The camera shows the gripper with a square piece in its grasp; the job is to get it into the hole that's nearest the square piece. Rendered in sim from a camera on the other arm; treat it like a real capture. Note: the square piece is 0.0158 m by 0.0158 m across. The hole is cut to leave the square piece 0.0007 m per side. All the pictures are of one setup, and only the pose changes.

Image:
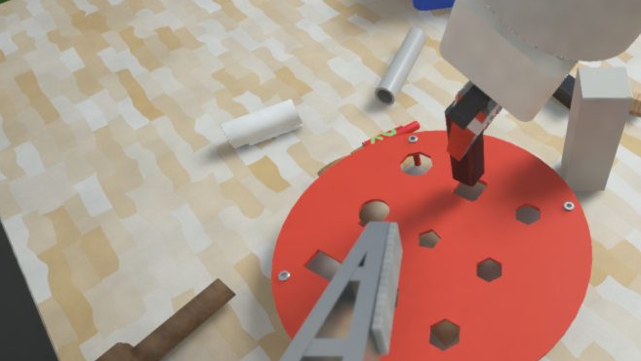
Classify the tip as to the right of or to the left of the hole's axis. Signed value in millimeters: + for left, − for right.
0
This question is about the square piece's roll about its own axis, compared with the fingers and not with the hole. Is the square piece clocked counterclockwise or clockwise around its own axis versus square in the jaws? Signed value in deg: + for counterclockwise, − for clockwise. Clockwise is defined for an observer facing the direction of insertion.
0.0
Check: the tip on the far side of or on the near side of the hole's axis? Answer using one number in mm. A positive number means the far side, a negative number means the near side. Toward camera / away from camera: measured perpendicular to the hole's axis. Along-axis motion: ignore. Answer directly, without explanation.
0
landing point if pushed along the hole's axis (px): [469, 187]

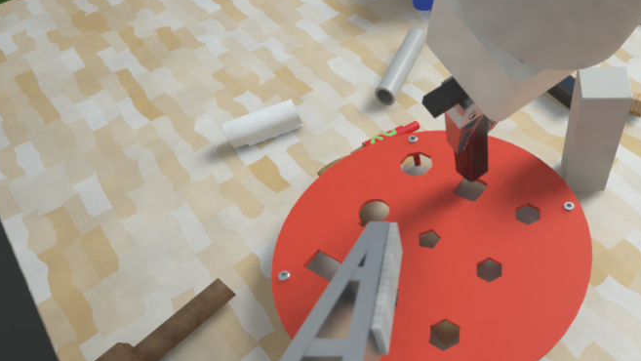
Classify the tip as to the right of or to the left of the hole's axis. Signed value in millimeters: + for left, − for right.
-2
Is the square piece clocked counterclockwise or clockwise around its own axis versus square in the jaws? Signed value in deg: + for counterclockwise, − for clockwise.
0.0
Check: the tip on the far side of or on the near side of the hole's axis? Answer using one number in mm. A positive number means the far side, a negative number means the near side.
4
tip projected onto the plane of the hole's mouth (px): [473, 182]

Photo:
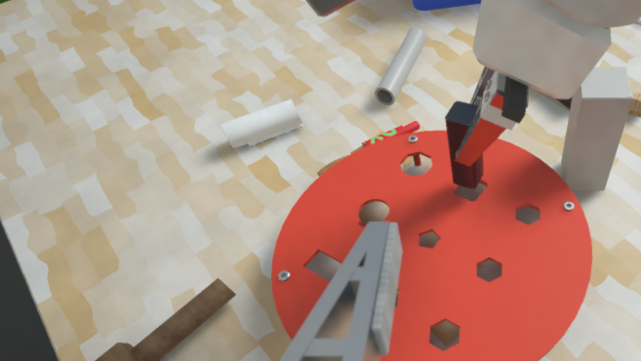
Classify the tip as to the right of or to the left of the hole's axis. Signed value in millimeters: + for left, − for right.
0
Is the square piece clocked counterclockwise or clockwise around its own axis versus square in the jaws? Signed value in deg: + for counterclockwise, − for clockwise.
-16.3
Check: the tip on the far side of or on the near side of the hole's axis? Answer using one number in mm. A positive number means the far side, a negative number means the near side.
0
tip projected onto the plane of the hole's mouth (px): [469, 187]
